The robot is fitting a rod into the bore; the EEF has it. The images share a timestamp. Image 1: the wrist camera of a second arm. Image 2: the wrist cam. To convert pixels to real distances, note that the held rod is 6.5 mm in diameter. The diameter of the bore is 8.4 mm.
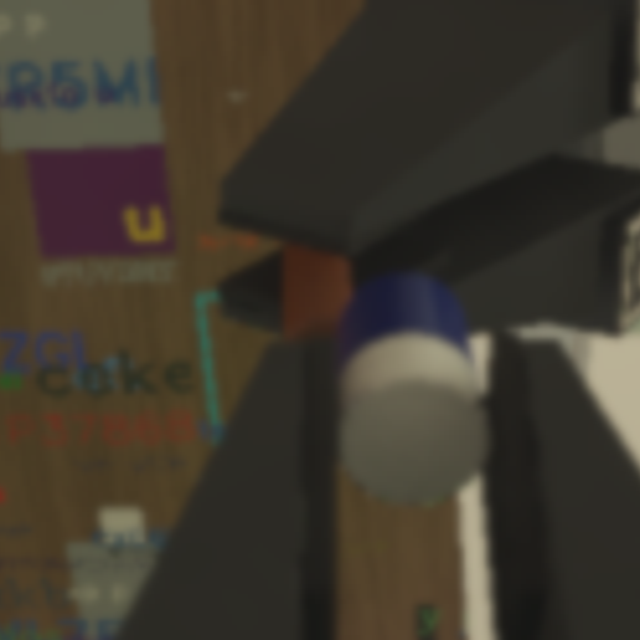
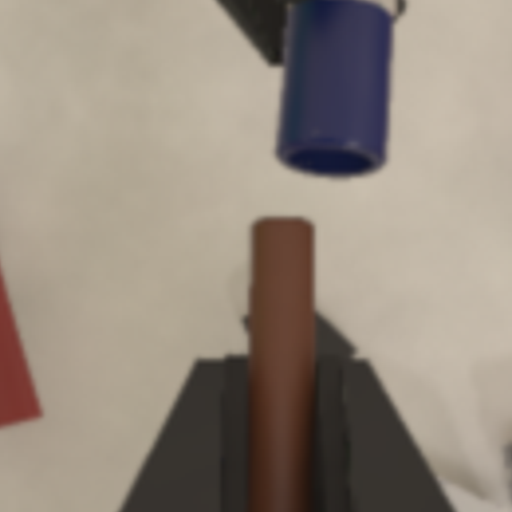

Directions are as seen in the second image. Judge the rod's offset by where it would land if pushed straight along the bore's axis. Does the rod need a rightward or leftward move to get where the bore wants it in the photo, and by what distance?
Rightward, 4 mm
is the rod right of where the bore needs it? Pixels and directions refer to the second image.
no
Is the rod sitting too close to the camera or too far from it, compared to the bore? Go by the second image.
Too far
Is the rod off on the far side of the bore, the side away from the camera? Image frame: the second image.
Yes
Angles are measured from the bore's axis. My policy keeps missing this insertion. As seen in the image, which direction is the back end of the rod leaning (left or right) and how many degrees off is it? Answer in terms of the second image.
Right, 5 degrees
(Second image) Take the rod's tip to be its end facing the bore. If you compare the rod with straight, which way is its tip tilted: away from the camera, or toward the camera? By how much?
Toward the camera, 3 degrees
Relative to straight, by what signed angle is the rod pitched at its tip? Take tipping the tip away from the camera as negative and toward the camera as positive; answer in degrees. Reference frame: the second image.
+3°
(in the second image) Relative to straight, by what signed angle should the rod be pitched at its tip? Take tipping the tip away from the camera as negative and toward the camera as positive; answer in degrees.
-3°
